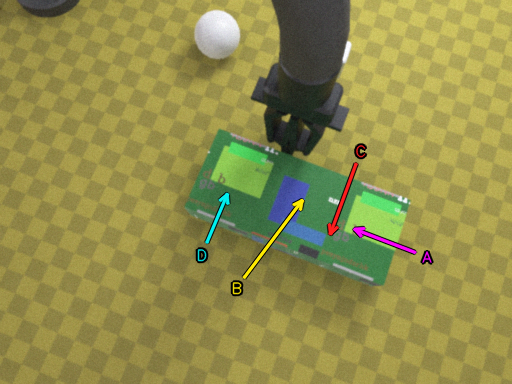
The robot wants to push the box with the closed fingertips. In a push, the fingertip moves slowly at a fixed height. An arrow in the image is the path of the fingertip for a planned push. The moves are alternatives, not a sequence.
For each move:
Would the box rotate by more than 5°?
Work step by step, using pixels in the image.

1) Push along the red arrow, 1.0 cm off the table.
Center of mass: (295, 208)
Path: (356, 164) to (330, 233)
Looking along the push, its line passes 4.7 cm left of the center of mass.
Pushing on the left turns it clockwise.
Answer: Yes

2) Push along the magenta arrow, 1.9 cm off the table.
Center of mass: (295, 208)
Path: (414, 252) to (354, 229)
Looking along the push, its line passes 0.3 cm right of the center of mass.
That leaves almost no lever to turn it.
Answer: No

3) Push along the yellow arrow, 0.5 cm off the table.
Center of mass: (295, 208)
Path: (244, 277) to (302, 200)
The line of the push goes through the center of mass.
That leaves almost no lever to turn it.
Answer: No
